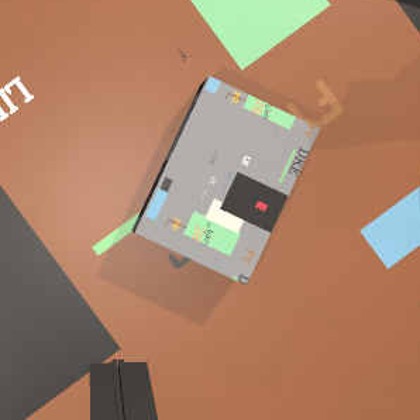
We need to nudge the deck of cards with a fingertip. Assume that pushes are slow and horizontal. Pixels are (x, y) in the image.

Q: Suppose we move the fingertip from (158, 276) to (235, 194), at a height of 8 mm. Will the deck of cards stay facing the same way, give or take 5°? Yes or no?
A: No
